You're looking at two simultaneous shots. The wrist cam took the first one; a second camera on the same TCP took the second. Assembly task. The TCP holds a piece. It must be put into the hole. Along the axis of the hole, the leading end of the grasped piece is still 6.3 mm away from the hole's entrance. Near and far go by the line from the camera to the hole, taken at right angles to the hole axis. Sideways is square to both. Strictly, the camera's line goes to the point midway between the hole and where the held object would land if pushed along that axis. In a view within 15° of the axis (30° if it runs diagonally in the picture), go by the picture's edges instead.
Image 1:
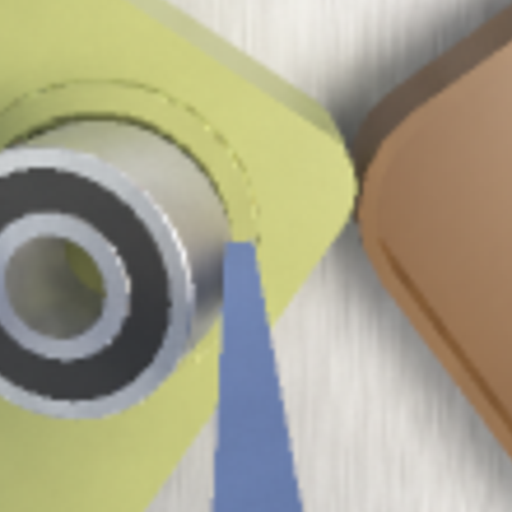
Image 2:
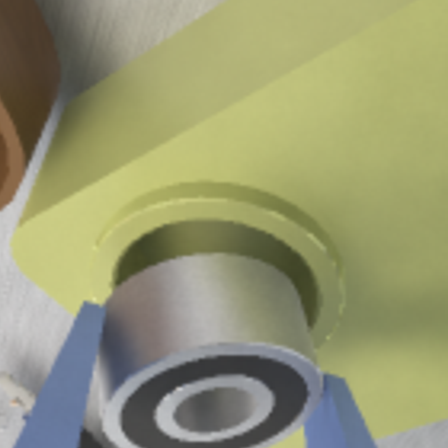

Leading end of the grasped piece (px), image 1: (109, 248)
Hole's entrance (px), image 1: (100, 241)
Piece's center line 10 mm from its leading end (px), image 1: (79, 270)
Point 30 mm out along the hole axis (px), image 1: (65, 306)
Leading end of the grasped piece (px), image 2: (199, 324)
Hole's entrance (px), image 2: (215, 299)
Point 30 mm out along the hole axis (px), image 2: (195, 445)
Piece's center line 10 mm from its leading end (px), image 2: (208, 373)
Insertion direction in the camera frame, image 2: [0.08, -0.75, 0.65]
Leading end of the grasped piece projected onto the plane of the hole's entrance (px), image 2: (203, 297)
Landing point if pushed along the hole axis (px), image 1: (115, 237)

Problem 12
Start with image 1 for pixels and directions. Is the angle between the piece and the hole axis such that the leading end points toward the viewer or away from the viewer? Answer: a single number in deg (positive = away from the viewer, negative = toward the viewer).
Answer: -9

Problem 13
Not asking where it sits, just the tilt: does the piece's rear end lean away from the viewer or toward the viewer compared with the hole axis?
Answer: Away

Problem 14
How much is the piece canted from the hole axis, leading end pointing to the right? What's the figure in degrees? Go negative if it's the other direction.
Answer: 13

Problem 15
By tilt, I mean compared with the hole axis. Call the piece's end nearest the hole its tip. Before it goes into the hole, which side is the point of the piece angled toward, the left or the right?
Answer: It's angled toward the right.

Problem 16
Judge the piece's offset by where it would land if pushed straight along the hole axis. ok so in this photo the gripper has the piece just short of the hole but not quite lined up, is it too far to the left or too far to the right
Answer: too far to the right

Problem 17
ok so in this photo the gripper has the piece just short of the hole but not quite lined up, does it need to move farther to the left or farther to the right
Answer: farther to the left
